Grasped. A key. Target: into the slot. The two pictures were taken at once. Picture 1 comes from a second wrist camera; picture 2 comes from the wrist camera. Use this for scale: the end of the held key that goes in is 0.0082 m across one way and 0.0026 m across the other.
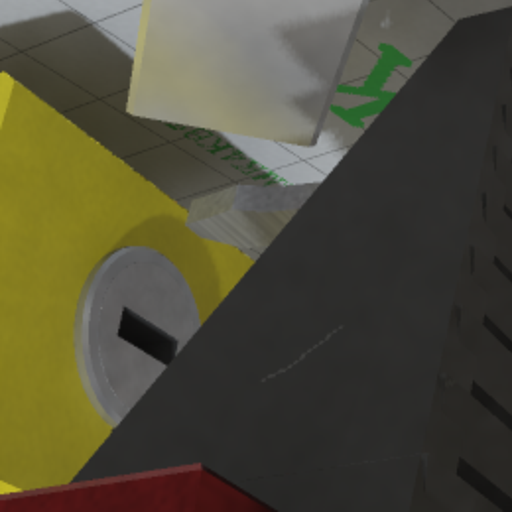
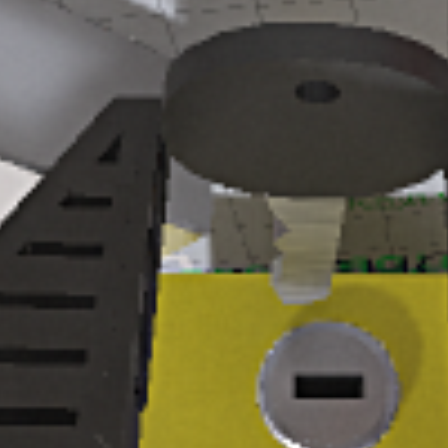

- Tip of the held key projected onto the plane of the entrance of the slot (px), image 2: [291, 315]
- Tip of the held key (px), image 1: [196, 218]
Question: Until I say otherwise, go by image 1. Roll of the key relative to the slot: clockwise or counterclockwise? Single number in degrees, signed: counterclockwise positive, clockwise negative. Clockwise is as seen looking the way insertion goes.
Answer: -2
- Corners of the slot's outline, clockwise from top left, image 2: [293, 374], [364, 374], [365, 397], [294, 398]
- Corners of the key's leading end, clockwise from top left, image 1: [192, 200], [207, 212], [200, 237], [185, 224]
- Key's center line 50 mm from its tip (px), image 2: [315, 93]
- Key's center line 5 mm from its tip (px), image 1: [241, 213]
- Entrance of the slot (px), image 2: [329, 386]
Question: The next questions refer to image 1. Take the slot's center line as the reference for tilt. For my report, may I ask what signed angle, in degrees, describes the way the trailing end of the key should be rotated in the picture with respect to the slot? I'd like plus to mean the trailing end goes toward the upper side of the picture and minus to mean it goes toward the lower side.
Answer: +3°
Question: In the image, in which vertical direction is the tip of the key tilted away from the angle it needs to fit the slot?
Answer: Up
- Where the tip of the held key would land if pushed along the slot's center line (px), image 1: [138, 229]
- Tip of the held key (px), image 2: [293, 293]
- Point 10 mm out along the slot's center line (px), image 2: [334, 355]
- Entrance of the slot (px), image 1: [148, 338]
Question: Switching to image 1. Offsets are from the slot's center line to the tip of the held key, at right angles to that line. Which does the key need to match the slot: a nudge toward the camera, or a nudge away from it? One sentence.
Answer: It needs a nudge toward the camera.
